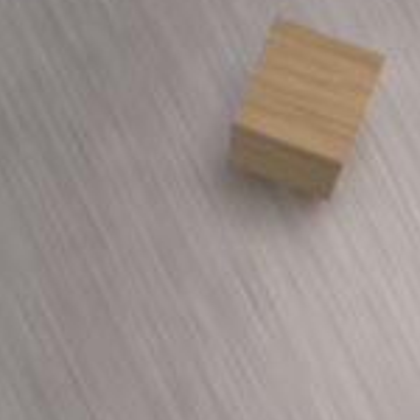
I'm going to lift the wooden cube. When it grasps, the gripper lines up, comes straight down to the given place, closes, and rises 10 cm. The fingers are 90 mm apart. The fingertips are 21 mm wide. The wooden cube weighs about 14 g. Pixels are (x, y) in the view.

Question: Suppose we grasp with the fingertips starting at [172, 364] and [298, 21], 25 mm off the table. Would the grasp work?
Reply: Yes.
